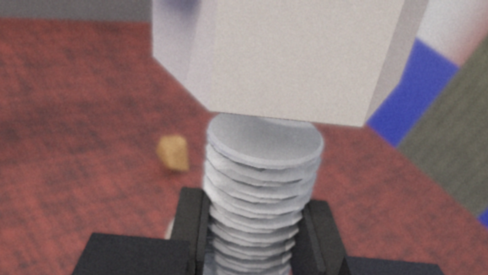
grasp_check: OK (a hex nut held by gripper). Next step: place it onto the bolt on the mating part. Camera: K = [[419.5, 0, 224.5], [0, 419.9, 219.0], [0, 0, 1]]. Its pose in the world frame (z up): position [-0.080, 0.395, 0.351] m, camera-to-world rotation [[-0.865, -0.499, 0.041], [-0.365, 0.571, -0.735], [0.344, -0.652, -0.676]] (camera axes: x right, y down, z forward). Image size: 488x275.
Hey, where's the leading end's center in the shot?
(277, 71)

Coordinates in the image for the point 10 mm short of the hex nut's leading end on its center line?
(287, 11)

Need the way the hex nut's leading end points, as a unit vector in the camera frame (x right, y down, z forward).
[-0.10, 0.76, 0.64]

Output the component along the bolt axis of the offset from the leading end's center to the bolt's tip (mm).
11.8 mm

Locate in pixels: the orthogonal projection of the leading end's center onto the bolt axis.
(277, 71)

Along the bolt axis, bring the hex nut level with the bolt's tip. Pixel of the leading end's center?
(266, 130)

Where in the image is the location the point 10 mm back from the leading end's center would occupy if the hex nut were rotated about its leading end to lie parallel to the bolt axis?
(287, 11)

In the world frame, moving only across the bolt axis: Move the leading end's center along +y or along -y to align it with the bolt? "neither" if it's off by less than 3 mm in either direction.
neither

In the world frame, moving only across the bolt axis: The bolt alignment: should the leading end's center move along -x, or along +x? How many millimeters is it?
0.0 mm

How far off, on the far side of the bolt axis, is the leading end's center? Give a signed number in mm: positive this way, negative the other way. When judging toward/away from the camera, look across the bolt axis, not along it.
0.0

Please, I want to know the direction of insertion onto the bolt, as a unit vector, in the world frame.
[-0.27, 0.00, -0.96]

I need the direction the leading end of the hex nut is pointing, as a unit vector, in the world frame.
[-0.27, 0.00, -0.96]
